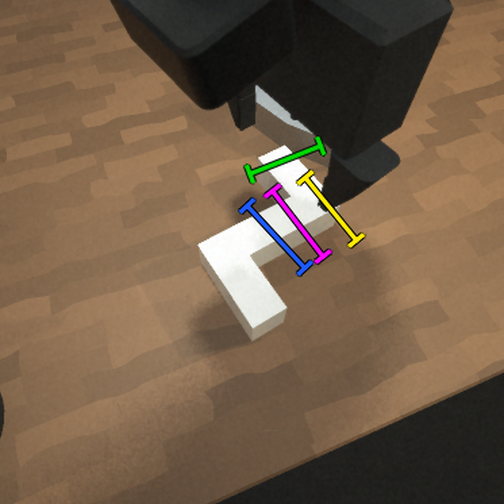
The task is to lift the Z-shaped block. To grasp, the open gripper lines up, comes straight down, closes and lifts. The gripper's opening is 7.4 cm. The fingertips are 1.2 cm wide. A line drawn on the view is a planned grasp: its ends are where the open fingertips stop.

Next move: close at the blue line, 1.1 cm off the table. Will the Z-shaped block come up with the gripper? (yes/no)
yes
